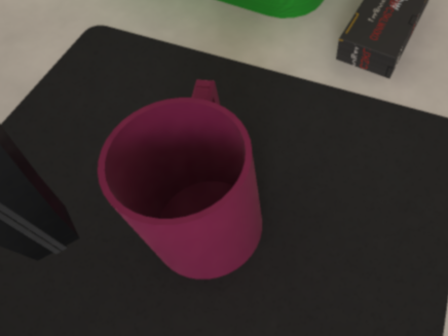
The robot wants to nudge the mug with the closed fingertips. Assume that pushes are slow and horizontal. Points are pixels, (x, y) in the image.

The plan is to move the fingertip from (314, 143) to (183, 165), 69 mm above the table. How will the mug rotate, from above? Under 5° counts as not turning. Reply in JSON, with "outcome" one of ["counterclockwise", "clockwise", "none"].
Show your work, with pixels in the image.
In the image, it goes mostly left.
The center of mass is at (199, 193). Projected to the push's height, it's at (191, 174).
The push's line passes above the center of mass.
Pushing left, above the center of mass, turns it counterclockwise.
Answer: {"outcome": "counterclockwise"}
